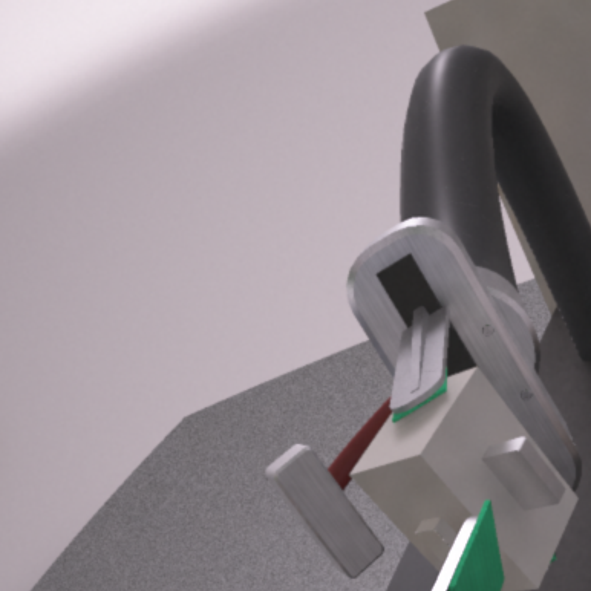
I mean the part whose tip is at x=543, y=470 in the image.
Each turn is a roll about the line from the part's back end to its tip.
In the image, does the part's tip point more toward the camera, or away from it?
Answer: Toward
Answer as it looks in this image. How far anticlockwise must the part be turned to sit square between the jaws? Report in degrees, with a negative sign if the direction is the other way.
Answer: -8
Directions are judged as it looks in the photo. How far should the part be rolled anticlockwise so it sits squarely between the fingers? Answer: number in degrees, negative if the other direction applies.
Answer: -8
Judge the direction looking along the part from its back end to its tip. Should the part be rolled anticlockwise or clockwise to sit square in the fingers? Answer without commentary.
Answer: Anticlockwise
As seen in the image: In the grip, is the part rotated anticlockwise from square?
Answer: Yes
